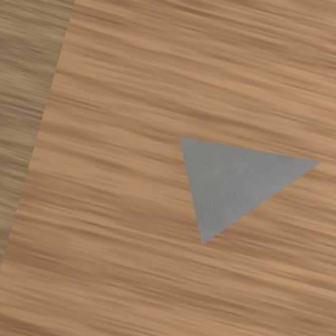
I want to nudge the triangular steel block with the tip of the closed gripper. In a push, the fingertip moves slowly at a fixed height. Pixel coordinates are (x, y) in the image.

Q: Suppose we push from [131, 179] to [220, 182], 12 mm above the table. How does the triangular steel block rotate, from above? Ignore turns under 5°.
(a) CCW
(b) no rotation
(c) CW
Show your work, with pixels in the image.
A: In the image, it goes mostly right.
The center of mass is at [235, 181].
The push's line passes through the center of mass.
Pushing right, through the center of mass, slides it with almost no turn.
Answer: b
